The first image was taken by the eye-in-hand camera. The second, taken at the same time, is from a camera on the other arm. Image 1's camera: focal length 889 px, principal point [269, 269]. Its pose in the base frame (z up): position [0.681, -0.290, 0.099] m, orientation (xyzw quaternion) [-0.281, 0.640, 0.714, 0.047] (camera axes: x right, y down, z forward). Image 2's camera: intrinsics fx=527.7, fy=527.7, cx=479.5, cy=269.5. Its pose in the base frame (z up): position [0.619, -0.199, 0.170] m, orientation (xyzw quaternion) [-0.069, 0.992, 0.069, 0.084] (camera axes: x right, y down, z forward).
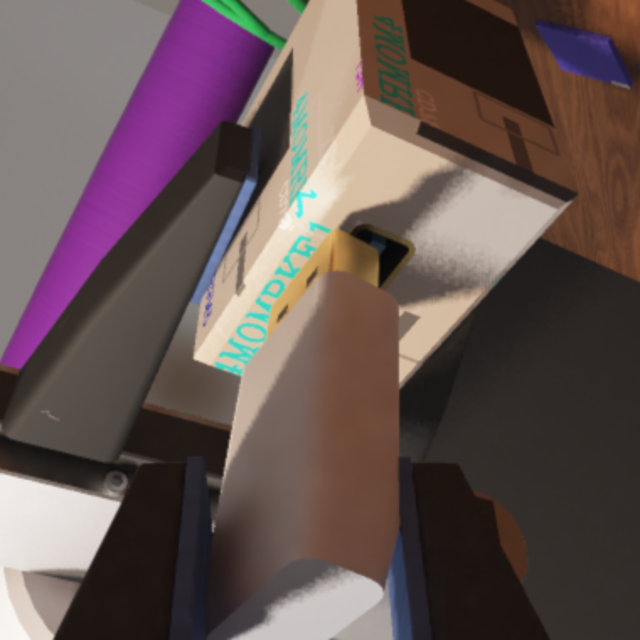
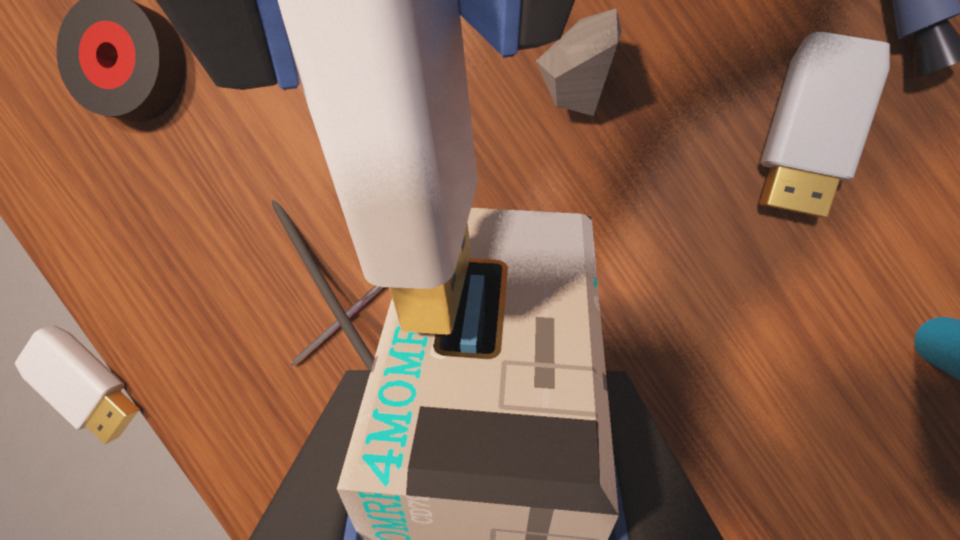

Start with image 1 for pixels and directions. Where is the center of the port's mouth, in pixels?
[353, 280]

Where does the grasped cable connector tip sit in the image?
[323, 280]

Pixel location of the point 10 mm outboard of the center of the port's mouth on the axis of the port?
[356, 335]

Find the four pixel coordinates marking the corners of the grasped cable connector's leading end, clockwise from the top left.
[334, 225], [381, 250], [312, 329], [269, 308]

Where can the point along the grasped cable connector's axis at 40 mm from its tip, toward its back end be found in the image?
[296, 553]

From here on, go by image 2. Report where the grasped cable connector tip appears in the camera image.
[438, 288]

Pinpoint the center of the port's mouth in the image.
[473, 304]

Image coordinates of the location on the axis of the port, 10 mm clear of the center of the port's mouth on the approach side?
[472, 251]

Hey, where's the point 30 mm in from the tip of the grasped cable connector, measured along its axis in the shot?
[396, 77]

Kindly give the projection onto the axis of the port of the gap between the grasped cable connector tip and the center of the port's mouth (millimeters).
2.5 mm

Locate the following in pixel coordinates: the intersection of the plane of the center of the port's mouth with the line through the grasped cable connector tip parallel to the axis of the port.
[439, 300]

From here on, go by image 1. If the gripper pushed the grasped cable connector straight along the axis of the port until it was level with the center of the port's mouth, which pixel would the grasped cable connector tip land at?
[323, 267]

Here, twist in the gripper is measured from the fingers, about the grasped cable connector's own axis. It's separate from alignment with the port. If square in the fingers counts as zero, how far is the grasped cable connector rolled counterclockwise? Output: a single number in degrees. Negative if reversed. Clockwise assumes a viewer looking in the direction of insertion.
-30

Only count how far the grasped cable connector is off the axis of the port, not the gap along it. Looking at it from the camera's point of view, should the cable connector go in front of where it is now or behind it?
behind

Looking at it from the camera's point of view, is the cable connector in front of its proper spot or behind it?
front

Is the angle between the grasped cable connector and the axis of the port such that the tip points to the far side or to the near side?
Far side

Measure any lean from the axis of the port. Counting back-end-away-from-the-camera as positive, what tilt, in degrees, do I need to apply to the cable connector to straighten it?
3 degrees

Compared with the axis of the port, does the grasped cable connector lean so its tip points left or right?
Right

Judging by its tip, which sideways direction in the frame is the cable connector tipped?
Right

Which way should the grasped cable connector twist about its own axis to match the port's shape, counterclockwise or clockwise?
Counterclockwise

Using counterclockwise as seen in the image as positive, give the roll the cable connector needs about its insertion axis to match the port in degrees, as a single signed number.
3
